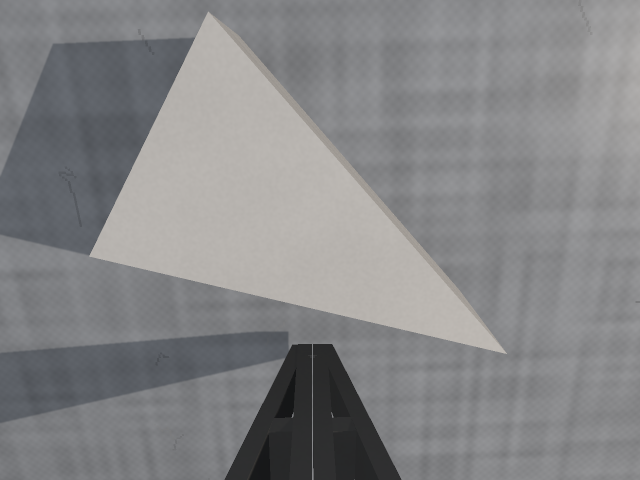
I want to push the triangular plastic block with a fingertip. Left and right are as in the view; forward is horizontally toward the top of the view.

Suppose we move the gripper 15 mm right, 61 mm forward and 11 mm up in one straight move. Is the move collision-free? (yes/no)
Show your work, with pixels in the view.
Path of the gripper's tip: (312, 357) to (398, 84)
Height above the table: 9 mm to 20 mm
After 16 mm, a finger hits the triangular plastic block at (377, 322).
Answer: no

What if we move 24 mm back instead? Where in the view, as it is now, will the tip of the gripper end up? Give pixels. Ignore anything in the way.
(312, 439)

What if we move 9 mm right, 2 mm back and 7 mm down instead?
(348, 349)

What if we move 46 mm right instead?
(506, 355)
